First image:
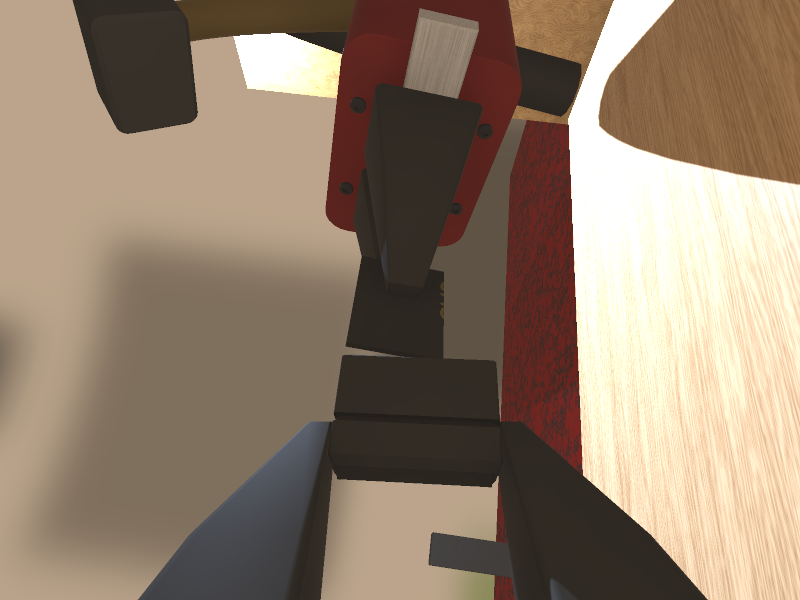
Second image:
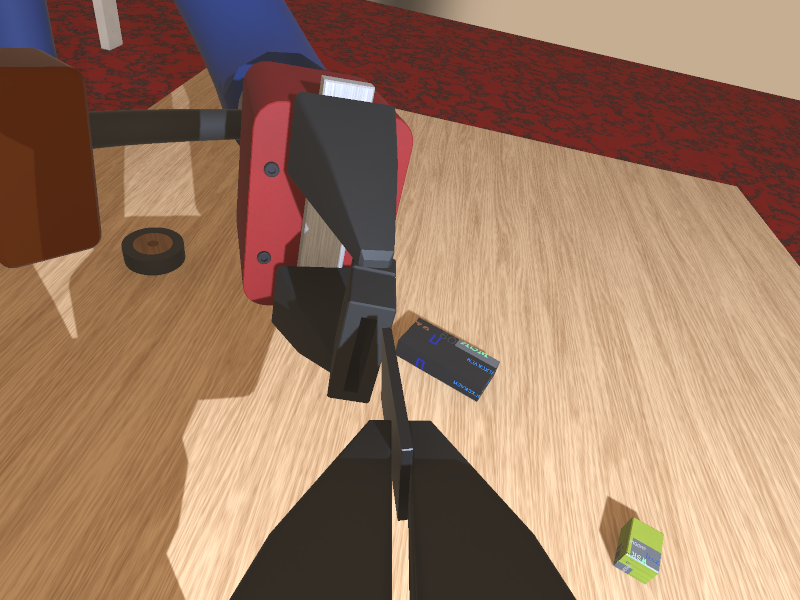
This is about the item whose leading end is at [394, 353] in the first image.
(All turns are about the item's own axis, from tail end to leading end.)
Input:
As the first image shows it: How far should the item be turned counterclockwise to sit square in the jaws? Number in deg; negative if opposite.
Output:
0
